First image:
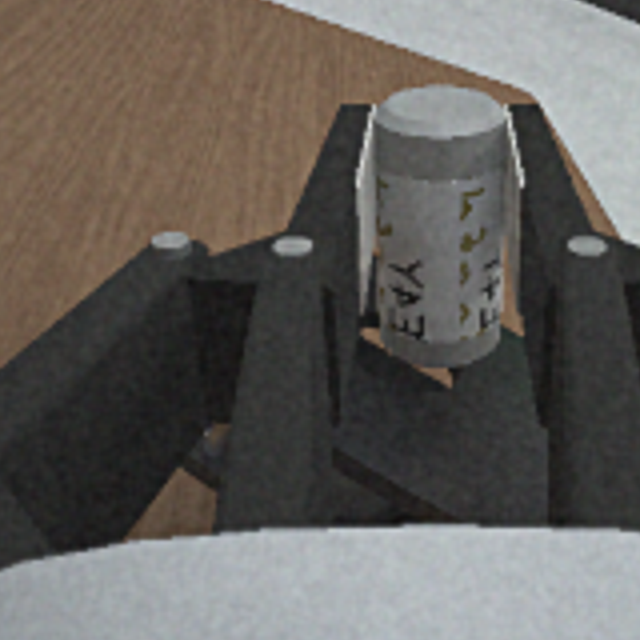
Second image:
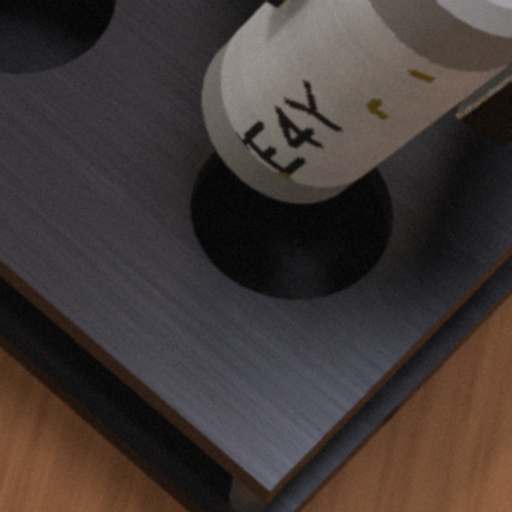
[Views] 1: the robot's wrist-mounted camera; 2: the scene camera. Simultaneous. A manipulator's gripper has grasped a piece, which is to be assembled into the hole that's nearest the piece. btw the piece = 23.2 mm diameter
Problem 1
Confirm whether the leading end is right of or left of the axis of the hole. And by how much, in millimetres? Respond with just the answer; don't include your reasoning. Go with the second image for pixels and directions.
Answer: 4 mm left

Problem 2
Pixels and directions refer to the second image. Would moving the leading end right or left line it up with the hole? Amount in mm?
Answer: 4 mm right

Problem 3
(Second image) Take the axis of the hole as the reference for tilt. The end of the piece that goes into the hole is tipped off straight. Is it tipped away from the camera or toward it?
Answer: away

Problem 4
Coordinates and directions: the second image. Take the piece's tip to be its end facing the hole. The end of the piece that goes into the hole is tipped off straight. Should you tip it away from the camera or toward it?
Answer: toward

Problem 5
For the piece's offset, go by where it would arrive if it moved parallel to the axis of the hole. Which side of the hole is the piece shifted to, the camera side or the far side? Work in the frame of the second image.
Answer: The far side, 7 mm.

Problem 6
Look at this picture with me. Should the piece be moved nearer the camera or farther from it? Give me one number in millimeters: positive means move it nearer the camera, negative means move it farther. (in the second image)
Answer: +7 mm

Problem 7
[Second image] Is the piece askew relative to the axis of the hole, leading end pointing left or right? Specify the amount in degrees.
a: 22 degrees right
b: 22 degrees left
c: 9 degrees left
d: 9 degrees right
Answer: b
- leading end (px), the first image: (439, 341)
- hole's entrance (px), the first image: (402, 351)
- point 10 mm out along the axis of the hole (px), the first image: (420, 313)
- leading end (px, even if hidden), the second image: (279, 121)
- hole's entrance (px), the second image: (291, 209)
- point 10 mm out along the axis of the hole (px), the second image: (301, 168)
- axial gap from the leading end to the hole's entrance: 9 mm
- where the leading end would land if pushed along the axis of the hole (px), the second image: (272, 160)
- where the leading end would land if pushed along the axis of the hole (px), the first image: (423, 374)
